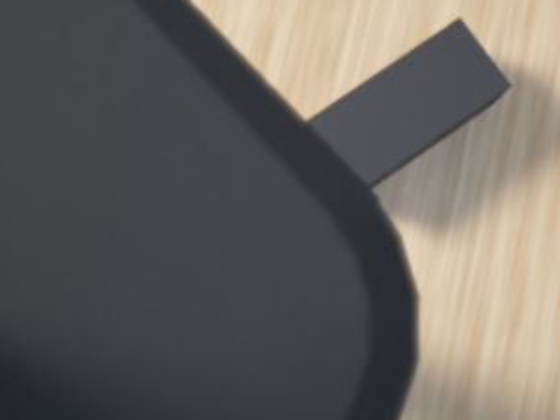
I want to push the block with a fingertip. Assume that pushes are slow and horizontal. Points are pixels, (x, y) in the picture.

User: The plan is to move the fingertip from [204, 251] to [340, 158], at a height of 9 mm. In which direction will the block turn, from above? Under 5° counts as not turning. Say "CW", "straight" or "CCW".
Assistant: straight
